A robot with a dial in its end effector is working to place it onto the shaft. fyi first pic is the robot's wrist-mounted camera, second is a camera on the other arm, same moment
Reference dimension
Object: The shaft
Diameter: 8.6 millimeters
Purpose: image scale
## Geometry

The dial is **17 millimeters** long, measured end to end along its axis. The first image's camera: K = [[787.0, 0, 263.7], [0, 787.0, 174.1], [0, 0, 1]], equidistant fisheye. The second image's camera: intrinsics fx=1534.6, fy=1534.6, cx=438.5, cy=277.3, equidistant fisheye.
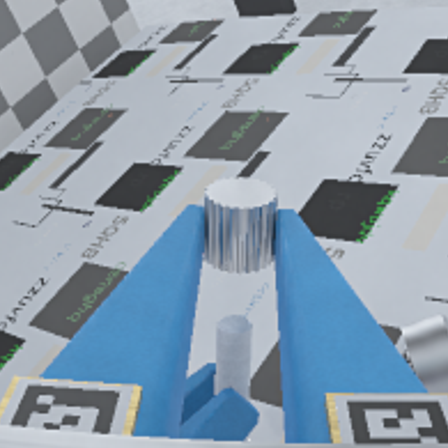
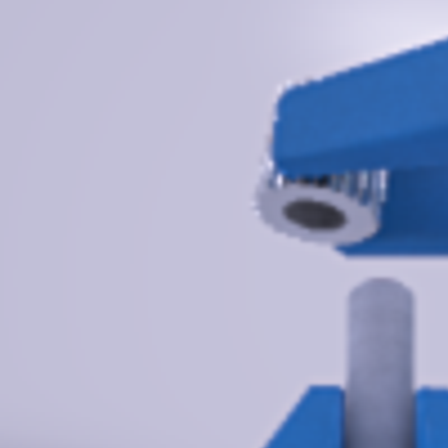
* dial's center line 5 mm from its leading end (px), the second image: x=321, y=184
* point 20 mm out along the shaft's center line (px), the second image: x=383, y=159
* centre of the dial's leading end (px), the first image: x=239, y=255
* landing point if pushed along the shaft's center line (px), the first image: x=237, y=303
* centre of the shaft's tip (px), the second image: x=381, y=289
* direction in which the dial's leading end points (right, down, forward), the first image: [-0.04, 0.91, 0.41]
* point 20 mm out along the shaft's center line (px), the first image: x=237, y=242
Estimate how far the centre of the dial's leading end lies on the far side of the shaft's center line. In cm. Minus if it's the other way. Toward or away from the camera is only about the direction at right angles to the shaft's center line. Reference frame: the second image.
0.4
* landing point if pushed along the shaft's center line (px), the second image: x=311, y=300
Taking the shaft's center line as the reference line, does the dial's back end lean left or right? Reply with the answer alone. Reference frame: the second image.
right
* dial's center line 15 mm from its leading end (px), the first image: x=240, y=200
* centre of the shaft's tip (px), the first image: x=234, y=320
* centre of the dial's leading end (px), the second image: x=315, y=215
